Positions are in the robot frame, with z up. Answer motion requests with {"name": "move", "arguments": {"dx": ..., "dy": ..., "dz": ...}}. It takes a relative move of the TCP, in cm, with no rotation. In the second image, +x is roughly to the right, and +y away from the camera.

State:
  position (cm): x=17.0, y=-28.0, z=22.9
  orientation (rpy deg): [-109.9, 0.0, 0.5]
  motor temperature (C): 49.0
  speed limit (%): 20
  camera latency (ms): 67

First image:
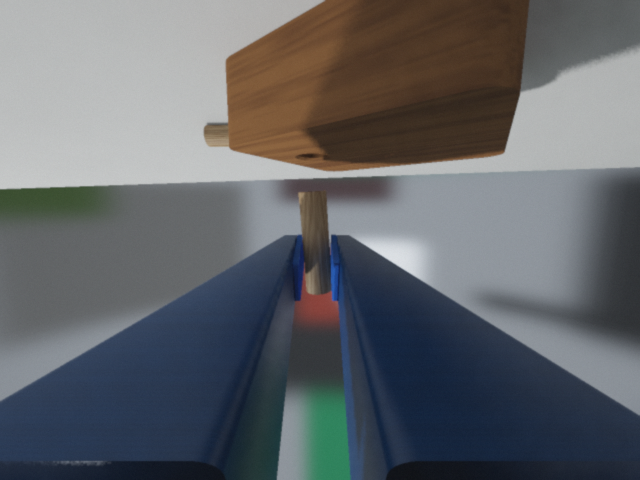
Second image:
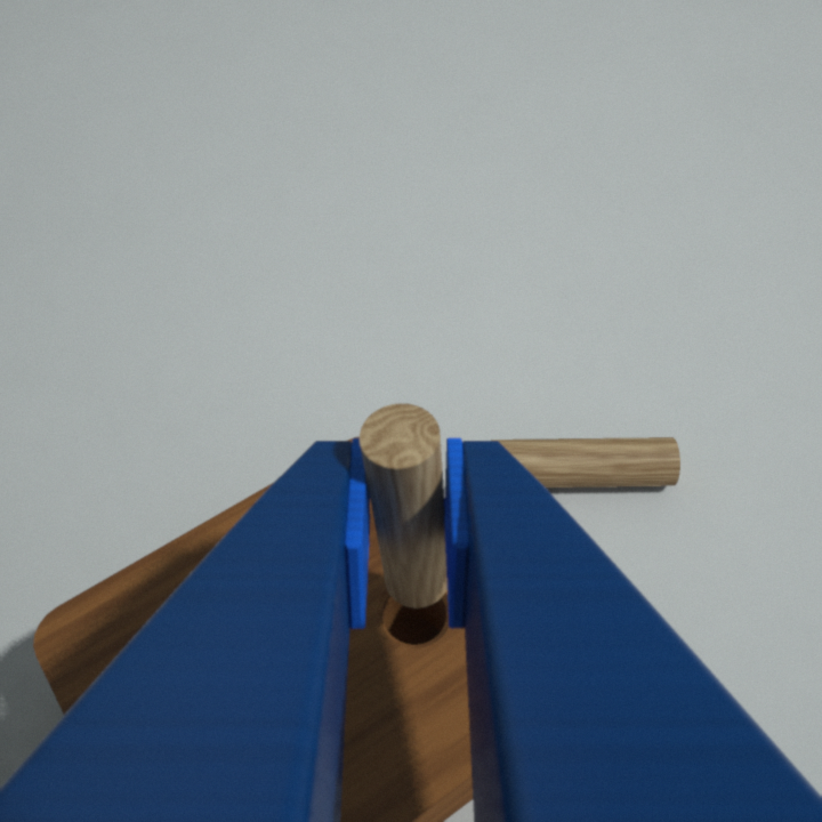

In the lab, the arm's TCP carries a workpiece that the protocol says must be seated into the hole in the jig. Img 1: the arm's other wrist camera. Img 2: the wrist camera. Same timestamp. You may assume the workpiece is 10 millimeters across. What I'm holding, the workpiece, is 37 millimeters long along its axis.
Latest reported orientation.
[-109.9, 0.0, 0.5]
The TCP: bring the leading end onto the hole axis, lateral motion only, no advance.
{"name": "move", "arguments": {"dx": 0.0, "dy": -0.1, "dz": 0.0}}
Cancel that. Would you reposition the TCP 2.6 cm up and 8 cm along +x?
{"name": "move", "arguments": {"dx": 8.0, "dy": 0.0, "dz": 2.6}}
